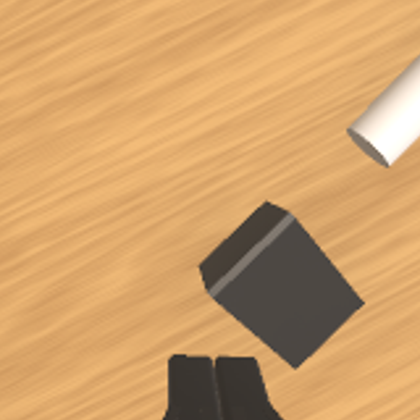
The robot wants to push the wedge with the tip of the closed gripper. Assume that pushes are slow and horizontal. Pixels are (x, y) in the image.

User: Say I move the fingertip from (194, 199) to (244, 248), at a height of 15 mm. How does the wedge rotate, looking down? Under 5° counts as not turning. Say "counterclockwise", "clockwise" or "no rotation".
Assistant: no rotation
